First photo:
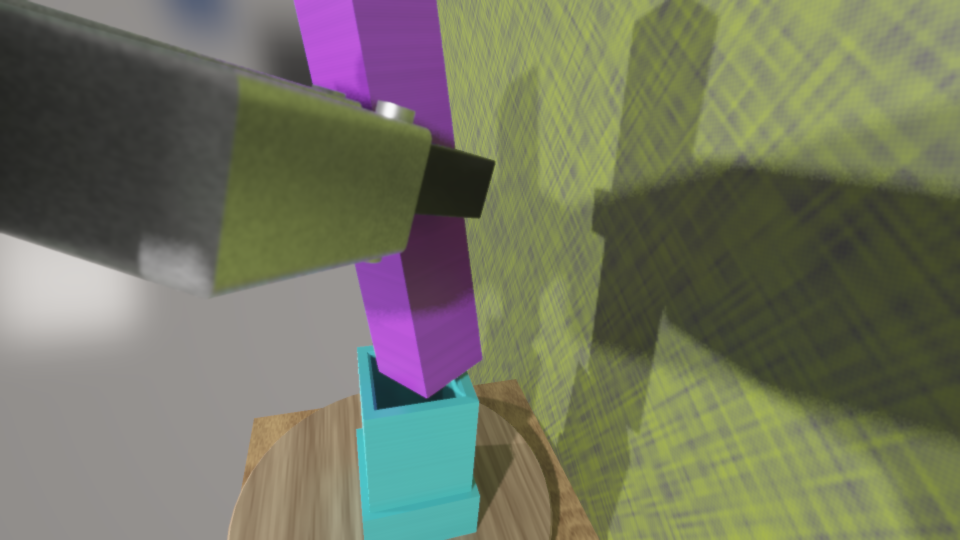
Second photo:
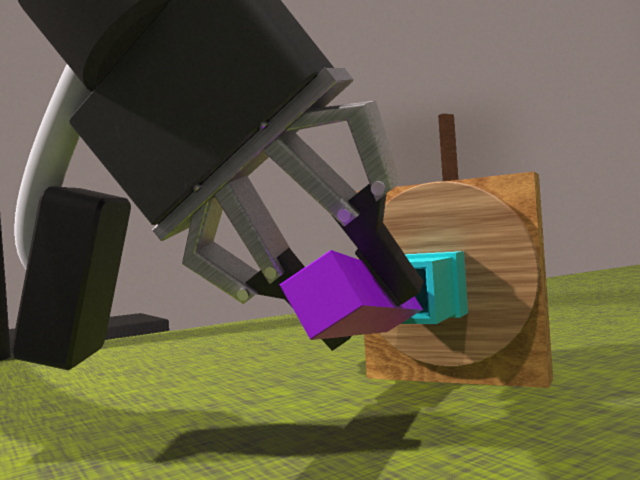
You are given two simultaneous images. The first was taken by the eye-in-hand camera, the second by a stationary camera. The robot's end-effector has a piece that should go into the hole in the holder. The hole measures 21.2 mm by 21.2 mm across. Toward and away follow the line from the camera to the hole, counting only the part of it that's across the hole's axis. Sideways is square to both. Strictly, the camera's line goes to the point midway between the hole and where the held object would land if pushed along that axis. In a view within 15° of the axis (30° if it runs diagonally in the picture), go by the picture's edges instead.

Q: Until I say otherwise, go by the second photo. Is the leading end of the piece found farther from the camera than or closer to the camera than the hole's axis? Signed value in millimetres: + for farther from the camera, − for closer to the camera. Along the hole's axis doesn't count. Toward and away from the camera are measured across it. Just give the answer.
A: 4

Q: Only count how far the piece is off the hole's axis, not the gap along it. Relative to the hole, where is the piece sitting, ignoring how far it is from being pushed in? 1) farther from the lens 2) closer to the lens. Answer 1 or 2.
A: 1

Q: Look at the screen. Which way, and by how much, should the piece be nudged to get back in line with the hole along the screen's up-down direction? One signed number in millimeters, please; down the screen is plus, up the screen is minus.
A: -3 mm

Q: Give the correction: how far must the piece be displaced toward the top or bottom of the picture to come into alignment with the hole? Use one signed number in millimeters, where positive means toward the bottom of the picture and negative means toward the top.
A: -3 mm

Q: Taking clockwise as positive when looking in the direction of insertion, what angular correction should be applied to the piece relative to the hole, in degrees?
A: 31°

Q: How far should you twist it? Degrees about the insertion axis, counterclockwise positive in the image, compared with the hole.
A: -31

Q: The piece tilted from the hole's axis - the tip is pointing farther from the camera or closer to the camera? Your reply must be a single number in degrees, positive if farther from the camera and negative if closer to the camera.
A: 10

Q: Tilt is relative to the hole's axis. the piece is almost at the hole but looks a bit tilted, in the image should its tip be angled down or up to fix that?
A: its tip should be angled up.

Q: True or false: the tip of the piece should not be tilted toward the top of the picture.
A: False

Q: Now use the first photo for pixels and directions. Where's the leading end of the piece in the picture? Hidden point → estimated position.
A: [431, 366]

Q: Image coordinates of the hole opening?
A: [414, 372]

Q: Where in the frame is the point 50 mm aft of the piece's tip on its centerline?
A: [396, 172]

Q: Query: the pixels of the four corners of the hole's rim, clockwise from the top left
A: [370, 353], [444, 344], [462, 394], [376, 407]

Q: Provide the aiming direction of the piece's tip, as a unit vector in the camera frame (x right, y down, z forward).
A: [0.11, 0.92, 0.37]

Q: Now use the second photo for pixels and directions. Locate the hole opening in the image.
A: [404, 293]

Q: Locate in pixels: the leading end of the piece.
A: [393, 302]

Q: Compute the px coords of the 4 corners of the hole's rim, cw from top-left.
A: [380, 270], [425, 268], [428, 316], [383, 316]

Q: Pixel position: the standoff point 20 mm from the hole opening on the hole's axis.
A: [388, 298]

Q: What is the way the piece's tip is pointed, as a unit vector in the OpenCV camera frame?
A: [0.34, 0.13, 0.93]

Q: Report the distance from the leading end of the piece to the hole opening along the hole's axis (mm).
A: 4 mm

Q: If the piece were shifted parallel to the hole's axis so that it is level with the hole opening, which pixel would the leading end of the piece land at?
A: [397, 301]

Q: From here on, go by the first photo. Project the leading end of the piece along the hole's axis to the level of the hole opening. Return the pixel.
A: [430, 379]
